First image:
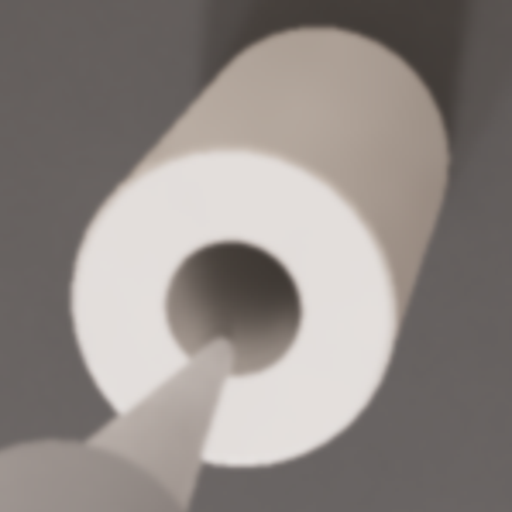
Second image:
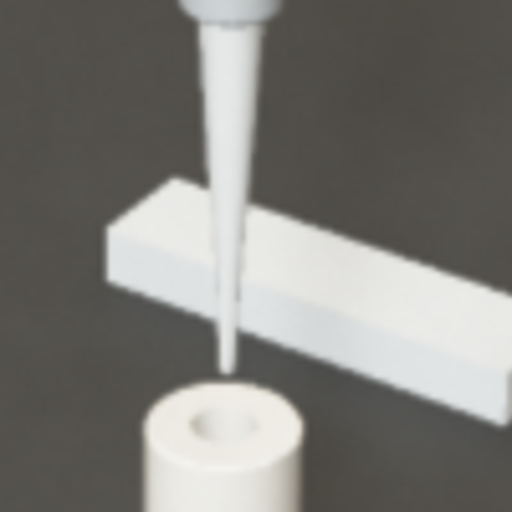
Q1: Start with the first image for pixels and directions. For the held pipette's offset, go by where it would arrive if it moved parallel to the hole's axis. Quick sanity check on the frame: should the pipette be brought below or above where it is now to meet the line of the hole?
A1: Above
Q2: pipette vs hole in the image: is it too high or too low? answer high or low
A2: low
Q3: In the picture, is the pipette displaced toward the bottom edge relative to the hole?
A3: Yes
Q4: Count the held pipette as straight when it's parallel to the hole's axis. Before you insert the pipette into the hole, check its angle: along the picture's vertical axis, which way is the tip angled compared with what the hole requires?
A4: Down
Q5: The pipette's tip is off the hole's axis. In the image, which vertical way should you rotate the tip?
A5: Up
